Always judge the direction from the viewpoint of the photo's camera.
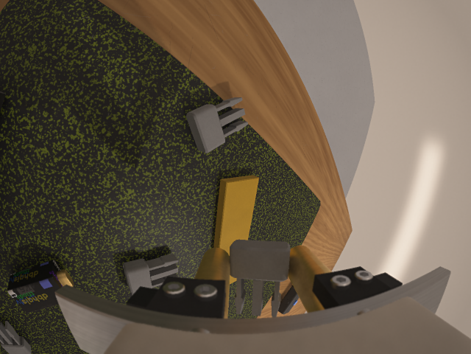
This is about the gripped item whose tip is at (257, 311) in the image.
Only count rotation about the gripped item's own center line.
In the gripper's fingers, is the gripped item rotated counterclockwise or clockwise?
Clockwise
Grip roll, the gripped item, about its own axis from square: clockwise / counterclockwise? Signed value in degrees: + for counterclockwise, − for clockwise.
-14
